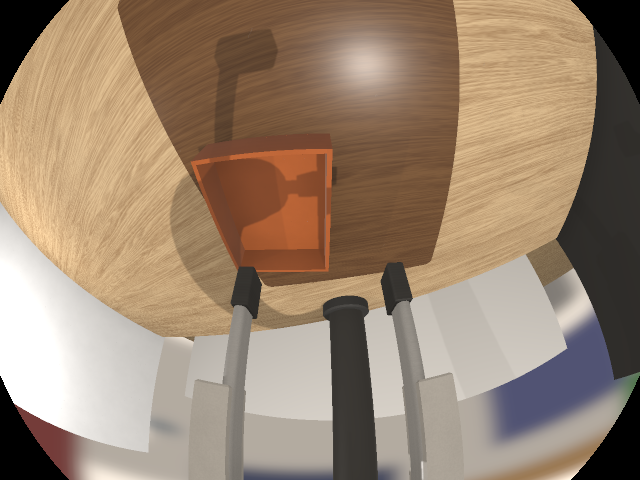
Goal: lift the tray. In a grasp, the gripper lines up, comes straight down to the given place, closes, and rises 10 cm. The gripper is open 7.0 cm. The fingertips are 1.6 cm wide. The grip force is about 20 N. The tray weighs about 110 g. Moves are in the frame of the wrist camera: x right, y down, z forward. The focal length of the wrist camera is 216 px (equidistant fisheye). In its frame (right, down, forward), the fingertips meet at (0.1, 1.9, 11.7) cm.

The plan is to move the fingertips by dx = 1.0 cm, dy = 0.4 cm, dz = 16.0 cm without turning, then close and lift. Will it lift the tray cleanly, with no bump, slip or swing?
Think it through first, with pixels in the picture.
Open fingertips: (300, 258) and (354, 257)
Their height above the table: 1.3 cm
Way in: a finger hits the tray at (292, 269).
Answer: No

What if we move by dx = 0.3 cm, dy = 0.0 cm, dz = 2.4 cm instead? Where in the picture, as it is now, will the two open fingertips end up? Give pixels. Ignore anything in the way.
(273, 270) and (377, 267)

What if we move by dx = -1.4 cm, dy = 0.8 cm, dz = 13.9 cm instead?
(280, 263) and (338, 262)
